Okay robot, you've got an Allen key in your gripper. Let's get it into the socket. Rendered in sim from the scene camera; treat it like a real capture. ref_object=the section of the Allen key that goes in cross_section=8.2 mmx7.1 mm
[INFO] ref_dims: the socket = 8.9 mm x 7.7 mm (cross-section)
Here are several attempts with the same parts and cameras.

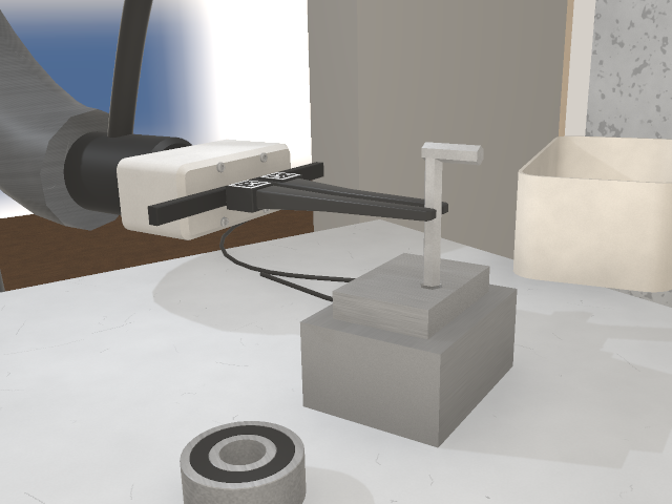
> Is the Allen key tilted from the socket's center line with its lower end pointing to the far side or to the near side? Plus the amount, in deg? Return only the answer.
0°
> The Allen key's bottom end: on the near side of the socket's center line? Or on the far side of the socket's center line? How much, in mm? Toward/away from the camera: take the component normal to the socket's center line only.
0 mm
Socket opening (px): [431, 285]

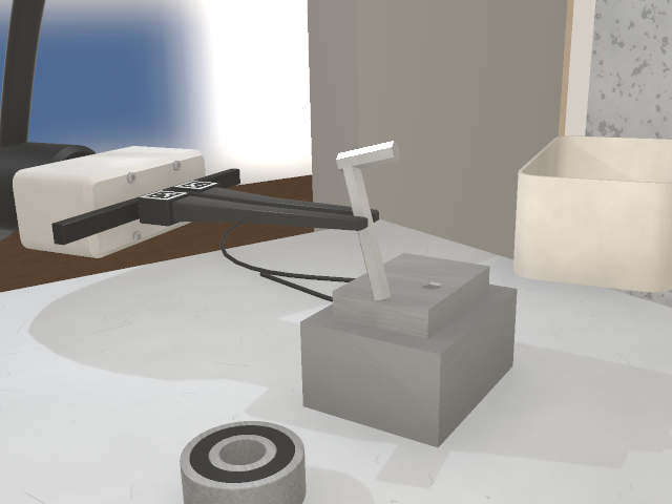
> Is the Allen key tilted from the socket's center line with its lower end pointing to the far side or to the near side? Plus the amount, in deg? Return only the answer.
Near side, 5°
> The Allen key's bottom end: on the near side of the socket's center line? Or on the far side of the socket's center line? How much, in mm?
Near side, 21 mm
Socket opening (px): [431, 285]

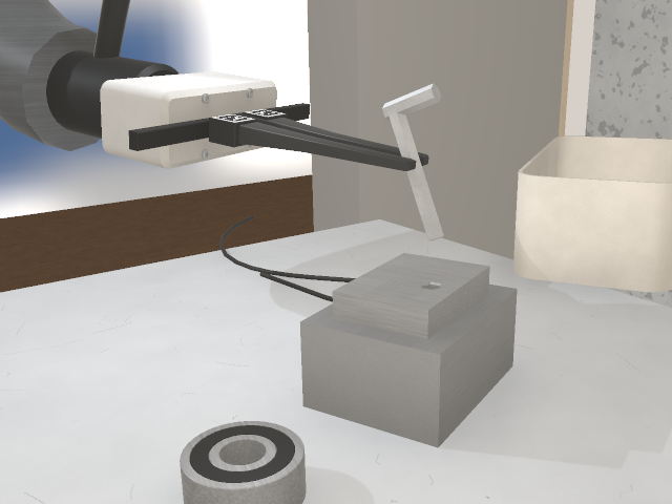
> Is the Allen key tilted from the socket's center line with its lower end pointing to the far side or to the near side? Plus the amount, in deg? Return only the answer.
Near side, 11°
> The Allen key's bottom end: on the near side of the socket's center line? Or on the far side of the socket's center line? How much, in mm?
Far side, 1 mm
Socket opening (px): [431, 285]

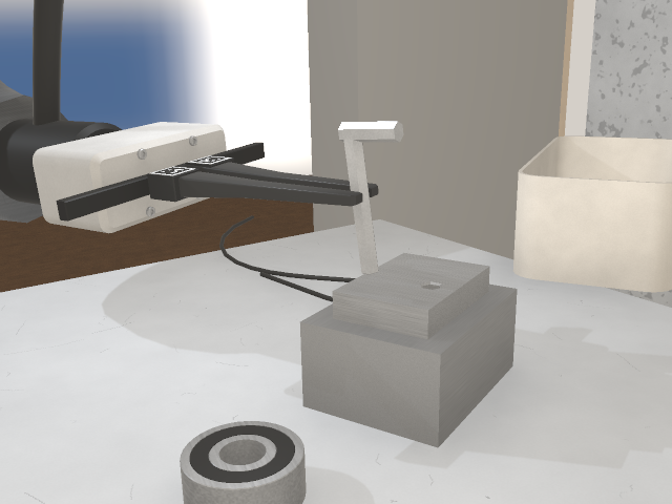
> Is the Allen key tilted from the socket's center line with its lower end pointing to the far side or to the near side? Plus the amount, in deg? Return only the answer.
Far side, 4°
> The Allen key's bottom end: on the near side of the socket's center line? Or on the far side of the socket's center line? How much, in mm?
Near side, 19 mm
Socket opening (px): [431, 285]

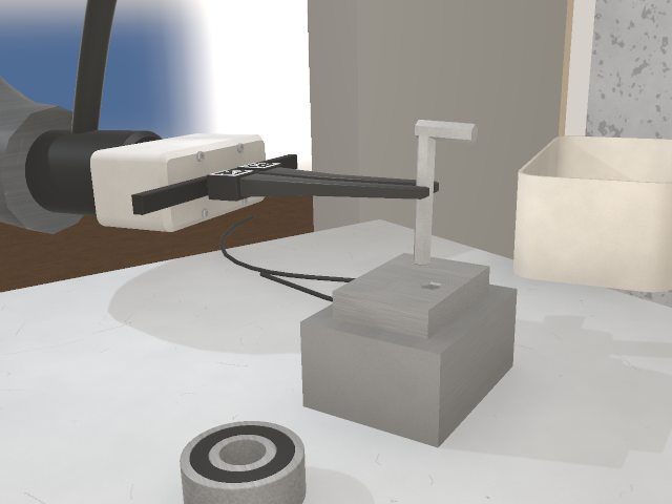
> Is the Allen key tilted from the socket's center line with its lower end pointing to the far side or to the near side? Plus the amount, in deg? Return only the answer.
Far side, 2°
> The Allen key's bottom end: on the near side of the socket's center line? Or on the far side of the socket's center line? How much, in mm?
Far side, 2 mm
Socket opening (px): [431, 285]

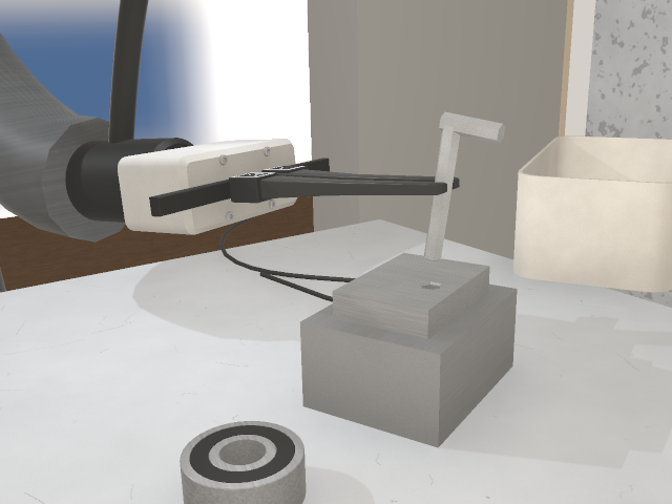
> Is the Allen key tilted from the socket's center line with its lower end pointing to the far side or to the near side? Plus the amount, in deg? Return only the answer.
Far side, 5°
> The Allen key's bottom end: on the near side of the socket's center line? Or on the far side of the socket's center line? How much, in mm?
Near side, 4 mm
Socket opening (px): [431, 285]
